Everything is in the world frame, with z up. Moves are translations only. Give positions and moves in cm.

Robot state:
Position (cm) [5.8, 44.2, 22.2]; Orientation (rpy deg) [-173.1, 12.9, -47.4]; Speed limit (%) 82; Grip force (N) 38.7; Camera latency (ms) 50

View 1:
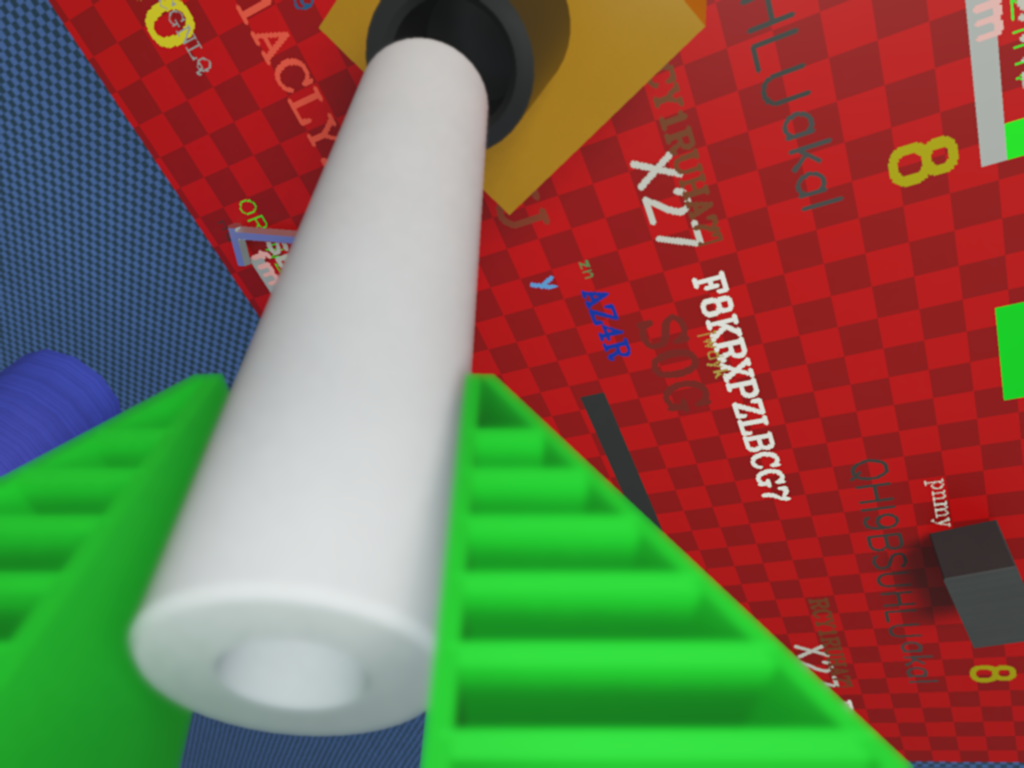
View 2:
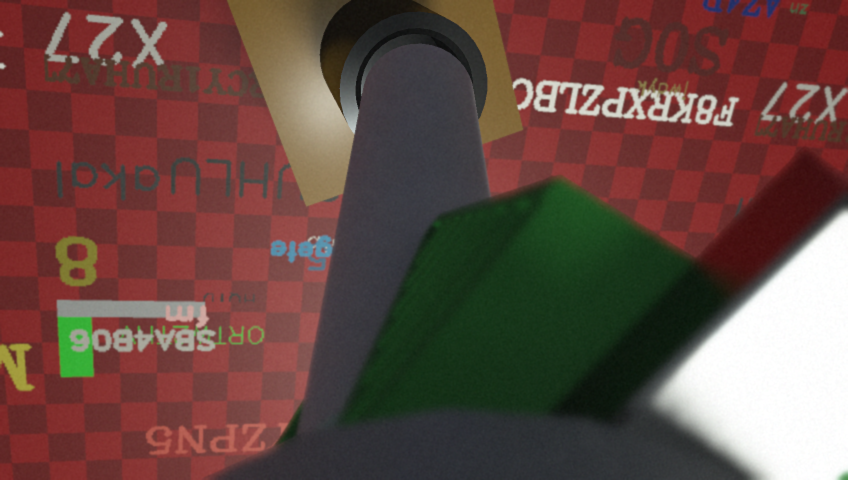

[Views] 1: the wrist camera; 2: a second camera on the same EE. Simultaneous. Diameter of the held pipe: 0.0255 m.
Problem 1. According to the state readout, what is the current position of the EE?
[5.8, 44.2, 22.2]

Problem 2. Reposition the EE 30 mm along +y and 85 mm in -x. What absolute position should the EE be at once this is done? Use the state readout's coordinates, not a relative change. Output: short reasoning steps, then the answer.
Now at [5.8, 44.2, 22.2]
Move by [-8.5, 3.0, 0.0]
x: 5.8 - 8.5 = -2.7
y: 44.2 + 3.0 = 47.2
z: 22.2 + 0.0 = 22.2
Answer: [-2.7, 47.2, 22.2]
